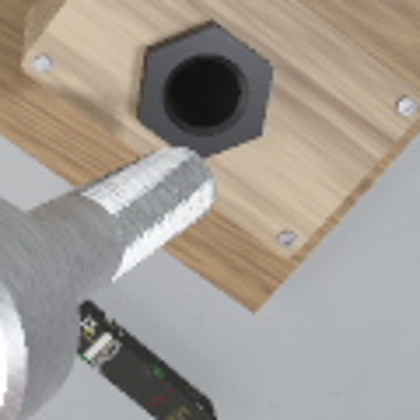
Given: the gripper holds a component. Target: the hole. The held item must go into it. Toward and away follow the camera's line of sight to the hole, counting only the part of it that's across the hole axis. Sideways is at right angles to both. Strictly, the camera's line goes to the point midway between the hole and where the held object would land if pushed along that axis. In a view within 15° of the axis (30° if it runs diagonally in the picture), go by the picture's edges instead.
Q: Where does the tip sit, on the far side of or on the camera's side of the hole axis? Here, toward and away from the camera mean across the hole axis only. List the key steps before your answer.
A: Tip at (177, 185), hole at (205, 95)
Gap along the axis ≈ 45.0 mm
Pushed straight in, it lands at (157, 131)
Its miss has a component of 13.4 px away from the camera
Scale that way ≈ 3.34 px/mm
Offset = 13.4 / 3.34 = 4.0 mm
So: far side
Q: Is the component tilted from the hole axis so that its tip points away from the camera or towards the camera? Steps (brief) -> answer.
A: Tip at (177, 185)
50 mm back along its center line: (97, 231)
If it were straight, that would be at (208, 271)
The difference has a component of 69.7 px towards the camera
At about 4.67 px/mm, that's 69.7 / 4.67 = 14.9 mm
Its tail end leans asin(14.9 / 50) = 17° that way, so its tip points away from the camera
So: away
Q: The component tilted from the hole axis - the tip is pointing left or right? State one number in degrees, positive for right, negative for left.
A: 20
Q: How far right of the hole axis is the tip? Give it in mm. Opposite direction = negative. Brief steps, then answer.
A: Tip at (177, 185), hole at (205, 95)
Gap along the axis ≈ 45.0 mm
Pushed straight in, it lands at (157, 131)
Its miss has a component of 58.8 px left
Scale that way ≈ 3.54 px/mm
Offset = 58.8 / 3.54 = 16.6 mm
So: -16.6
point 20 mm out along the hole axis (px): (217, 115)
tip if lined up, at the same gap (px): (233, 143)
